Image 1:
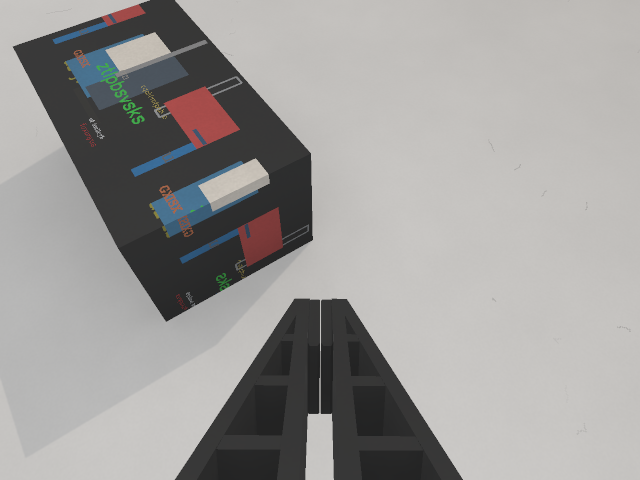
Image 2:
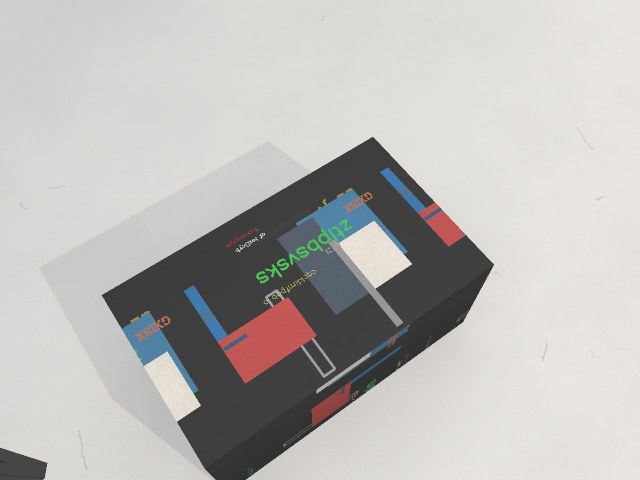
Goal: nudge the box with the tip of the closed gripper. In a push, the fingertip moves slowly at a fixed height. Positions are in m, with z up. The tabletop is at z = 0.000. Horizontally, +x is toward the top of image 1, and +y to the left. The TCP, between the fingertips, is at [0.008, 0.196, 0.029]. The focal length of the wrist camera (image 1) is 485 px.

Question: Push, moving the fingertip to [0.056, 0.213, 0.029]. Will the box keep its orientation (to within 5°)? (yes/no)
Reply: no

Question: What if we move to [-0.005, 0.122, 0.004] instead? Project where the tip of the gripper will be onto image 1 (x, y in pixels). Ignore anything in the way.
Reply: [590, 411]

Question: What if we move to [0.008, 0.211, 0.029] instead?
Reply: [258, 330]

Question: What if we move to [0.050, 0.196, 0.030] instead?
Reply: [320, 192]

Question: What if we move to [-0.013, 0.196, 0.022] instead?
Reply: [320, 427]
